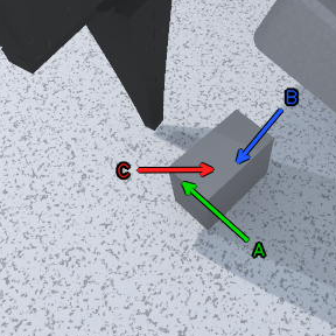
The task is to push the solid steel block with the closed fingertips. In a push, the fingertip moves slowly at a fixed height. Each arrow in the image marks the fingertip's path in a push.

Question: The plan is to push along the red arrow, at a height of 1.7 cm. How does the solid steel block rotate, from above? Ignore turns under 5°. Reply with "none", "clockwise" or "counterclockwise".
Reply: counterclockwise
